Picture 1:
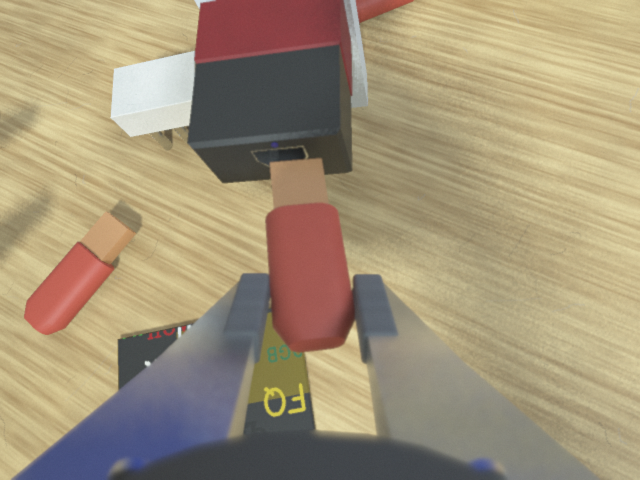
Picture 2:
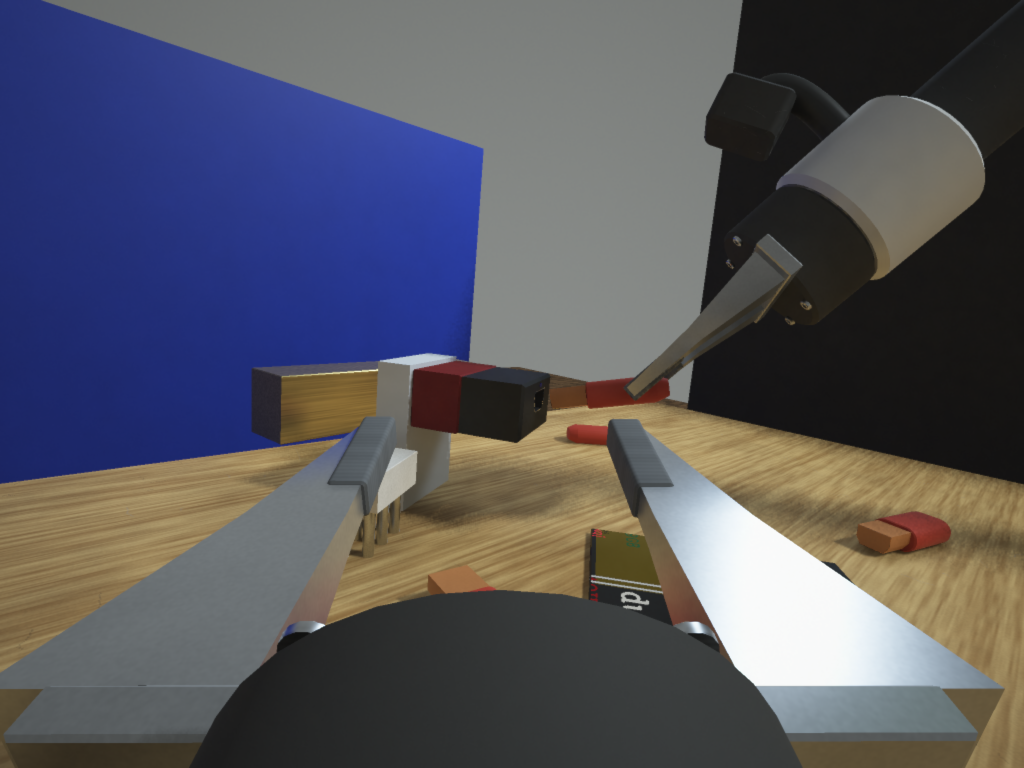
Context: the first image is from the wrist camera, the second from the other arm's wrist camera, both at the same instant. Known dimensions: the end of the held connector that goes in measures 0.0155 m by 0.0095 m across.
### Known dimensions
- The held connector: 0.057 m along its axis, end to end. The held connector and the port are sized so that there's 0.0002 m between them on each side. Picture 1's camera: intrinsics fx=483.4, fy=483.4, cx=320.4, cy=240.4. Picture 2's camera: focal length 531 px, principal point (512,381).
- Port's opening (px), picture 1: (281,156)
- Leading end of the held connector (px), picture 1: (296,170)
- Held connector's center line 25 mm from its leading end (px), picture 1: (304,237)
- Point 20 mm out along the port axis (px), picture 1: (279,216)
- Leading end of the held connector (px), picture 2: (551,399)
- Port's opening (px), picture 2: (538,400)
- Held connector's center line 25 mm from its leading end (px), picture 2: (602,394)
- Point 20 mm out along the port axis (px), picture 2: (578,405)
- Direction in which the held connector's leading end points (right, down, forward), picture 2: [-0.98, 0.11, 0.17]
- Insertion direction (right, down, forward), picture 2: [-0.94, -0.13, 0.31]
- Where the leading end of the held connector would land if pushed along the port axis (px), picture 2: (541,398)
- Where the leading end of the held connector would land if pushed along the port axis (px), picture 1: (296,155)
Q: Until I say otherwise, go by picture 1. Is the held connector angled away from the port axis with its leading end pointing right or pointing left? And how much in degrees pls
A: 6 deg left
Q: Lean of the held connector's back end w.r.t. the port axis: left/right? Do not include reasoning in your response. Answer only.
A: Right
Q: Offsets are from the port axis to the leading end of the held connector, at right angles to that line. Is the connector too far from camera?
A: No
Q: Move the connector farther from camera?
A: Yes
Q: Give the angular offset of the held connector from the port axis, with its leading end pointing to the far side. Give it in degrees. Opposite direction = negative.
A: 14
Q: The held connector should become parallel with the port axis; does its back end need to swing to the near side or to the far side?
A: Far side
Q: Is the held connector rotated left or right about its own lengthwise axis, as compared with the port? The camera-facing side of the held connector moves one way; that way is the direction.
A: Right
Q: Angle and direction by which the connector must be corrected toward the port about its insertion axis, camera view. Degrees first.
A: 12° counterclockwise
